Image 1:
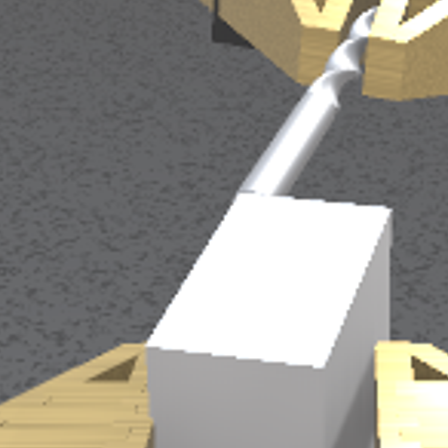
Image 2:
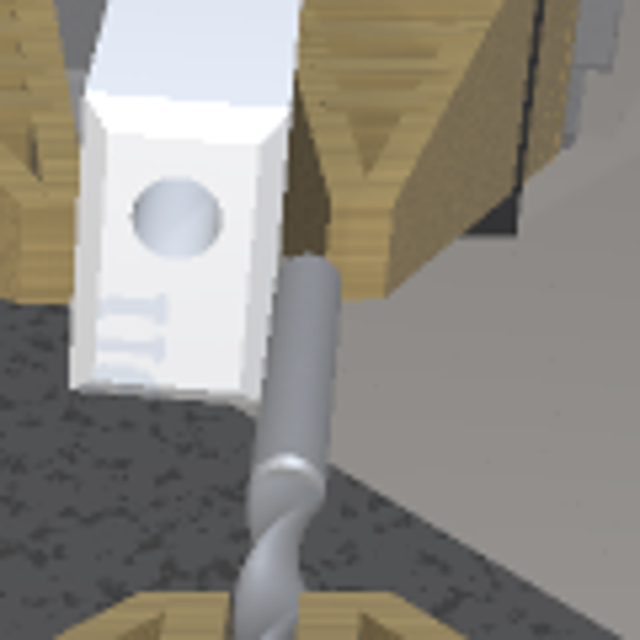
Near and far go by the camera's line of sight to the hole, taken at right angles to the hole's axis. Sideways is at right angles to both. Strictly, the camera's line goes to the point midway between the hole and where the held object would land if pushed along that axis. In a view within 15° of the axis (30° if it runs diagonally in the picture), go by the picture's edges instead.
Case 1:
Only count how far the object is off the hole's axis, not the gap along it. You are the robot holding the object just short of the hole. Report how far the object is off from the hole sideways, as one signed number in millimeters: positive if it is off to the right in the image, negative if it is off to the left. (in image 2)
+8.7 mm
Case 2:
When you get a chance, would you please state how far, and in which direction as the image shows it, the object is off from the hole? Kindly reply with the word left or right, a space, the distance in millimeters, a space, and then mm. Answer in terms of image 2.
right 8.7 mm
